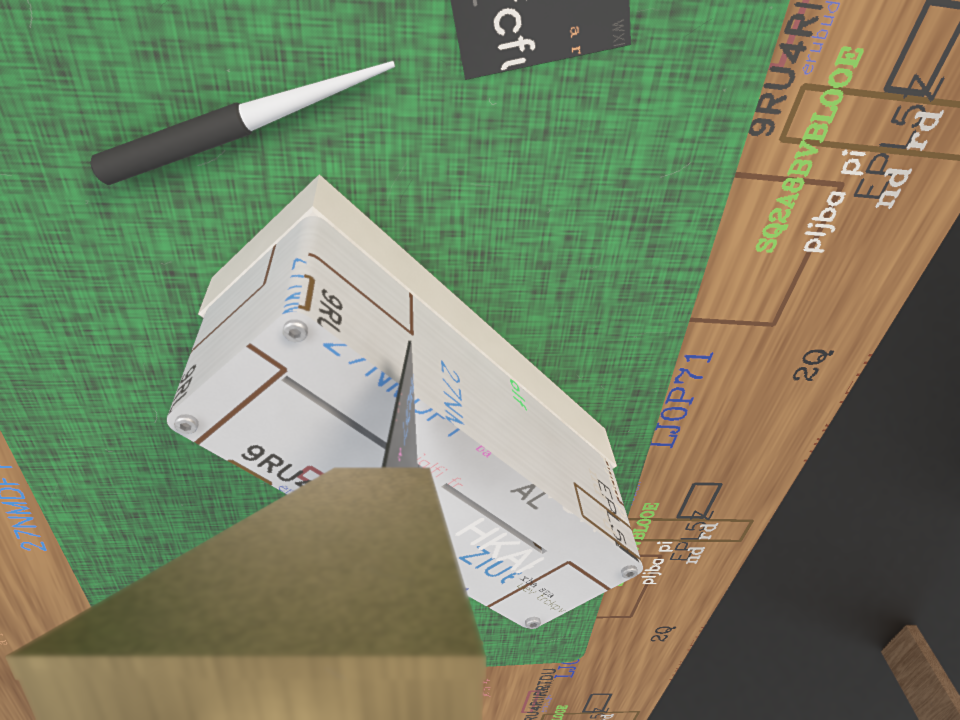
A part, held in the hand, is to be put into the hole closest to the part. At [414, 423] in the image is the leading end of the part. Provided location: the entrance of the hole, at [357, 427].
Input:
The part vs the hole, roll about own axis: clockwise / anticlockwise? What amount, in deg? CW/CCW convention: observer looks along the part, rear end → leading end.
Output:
41 deg clockwise
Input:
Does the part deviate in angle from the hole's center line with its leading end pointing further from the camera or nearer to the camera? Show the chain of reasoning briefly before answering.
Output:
If it were straight, the part would be seen about 44° from end-on
It's seen about 33° from end-on
Its rear end leans 44 - 33 = 11° nearer to the camera, so its leading end points further from the camera
Final answer: Further
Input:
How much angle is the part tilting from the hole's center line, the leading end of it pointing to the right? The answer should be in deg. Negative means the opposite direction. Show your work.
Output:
Leading end at [414, 423]
20 mm back along its center line: [407, 463]
If it were straight, that would be at [415, 475]
The difference has a component of 8.1 px to the left
At about 3.74 px/mm, that's 8.1 / 3.74 = 2.2 mm
Its rear end leans asin(2.2 / 20) = 6° that way, so its leading end points to the right
Final answer: 6
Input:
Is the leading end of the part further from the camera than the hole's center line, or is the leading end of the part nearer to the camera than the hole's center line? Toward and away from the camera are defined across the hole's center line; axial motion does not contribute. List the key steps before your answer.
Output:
Leading end at [414, 423], hole at [357, 427]
Gap along the axis ≈ 5.9 mm
Pushed straight in, it lands at [413, 409]
Its miss has a component of 18.0 px nearer to the camera
Scale that way ≈ 2.41 px/mm
Offset = 18.0 / 2.41 = 7.5 mm
Final answer: Nearer
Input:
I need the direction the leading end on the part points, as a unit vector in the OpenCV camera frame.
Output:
[0.00, -0.45, 0.89]
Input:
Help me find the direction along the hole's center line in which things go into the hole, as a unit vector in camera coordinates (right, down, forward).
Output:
[-0.09, -0.63, 0.77]
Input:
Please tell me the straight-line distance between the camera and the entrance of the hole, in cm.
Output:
21.5 cm
